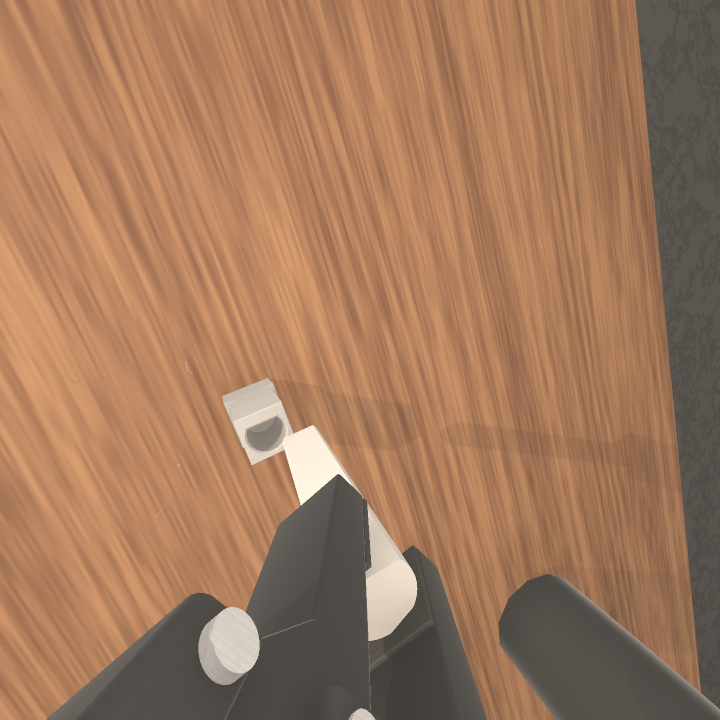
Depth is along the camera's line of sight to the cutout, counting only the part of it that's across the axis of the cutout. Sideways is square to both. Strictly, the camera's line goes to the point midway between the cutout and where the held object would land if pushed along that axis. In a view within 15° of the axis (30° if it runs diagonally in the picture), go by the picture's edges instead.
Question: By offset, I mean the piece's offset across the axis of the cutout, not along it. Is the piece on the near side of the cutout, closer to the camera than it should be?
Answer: No

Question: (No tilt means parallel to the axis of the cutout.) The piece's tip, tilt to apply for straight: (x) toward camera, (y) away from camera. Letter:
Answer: x

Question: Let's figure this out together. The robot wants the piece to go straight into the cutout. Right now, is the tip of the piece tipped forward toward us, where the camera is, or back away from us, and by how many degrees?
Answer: Back away from us, 4 degrees.

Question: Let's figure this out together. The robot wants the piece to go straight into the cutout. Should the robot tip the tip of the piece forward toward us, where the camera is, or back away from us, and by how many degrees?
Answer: Forward toward us, 4 degrees.

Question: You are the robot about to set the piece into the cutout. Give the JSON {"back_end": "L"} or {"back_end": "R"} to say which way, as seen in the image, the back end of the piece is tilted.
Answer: {"back_end": "L"}

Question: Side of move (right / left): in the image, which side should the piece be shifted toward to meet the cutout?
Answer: Left
